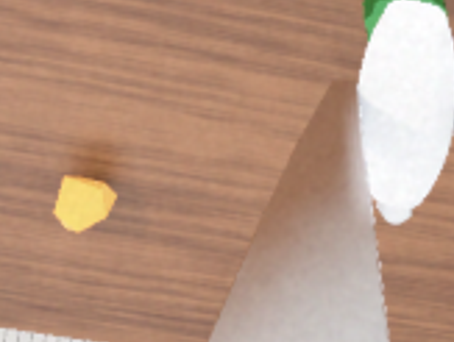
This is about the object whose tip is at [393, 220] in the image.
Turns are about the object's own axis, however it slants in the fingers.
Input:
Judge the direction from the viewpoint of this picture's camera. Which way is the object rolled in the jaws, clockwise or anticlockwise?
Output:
Clockwise
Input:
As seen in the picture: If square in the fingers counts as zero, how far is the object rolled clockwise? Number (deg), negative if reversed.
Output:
+17
